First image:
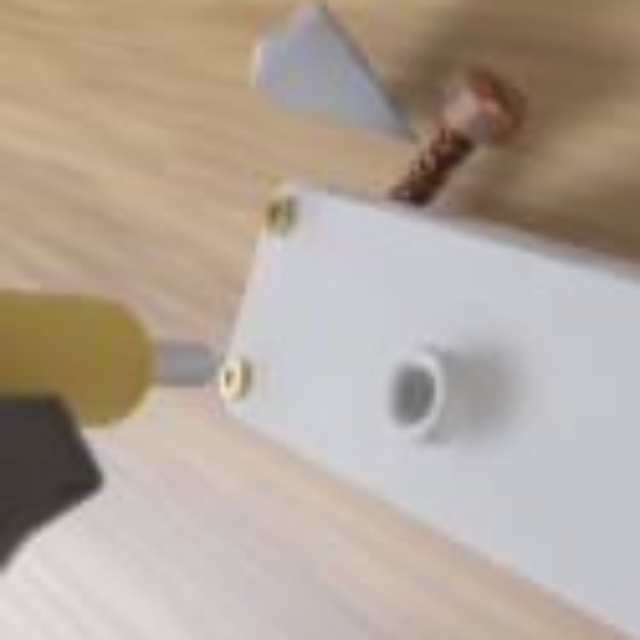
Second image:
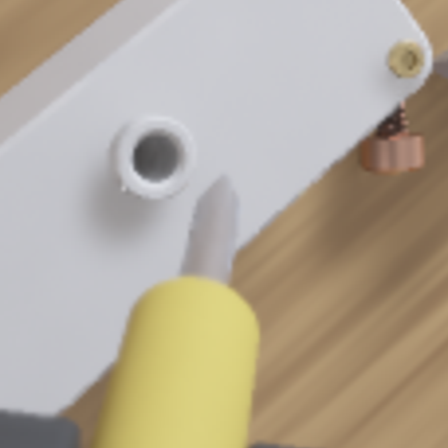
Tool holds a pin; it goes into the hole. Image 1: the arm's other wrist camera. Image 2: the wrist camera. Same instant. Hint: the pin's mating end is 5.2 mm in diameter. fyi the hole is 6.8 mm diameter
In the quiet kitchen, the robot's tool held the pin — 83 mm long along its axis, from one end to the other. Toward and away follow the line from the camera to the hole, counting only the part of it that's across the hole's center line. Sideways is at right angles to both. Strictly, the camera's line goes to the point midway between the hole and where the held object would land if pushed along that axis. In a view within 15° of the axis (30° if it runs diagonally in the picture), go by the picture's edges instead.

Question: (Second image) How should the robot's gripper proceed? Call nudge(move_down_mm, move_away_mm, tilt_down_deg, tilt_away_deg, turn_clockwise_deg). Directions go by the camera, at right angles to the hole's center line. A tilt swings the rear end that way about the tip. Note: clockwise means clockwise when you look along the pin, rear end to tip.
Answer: nudge(0.9, 0.0, -29, 17, 0)
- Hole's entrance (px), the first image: (411, 393)
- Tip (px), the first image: (222, 363)
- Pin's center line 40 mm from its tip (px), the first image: (47, 362)
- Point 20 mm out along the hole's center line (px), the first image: (272, 369)
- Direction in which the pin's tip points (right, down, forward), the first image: [0.56, 0.02, 0.83]
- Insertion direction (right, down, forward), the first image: [0.91, 0.15, 0.39]
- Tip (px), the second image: (225, 175)
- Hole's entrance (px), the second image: (157, 159)
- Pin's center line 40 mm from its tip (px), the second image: (179, 394)
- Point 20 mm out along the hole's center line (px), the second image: (205, 176)
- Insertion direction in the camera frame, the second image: [-0.37, -0.02, 0.93]
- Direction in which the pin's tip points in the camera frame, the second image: [0.08, -0.39, 0.92]
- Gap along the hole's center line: 26.1 mm
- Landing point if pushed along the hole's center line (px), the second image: (159, 153)
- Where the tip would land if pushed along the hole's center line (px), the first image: (405, 394)
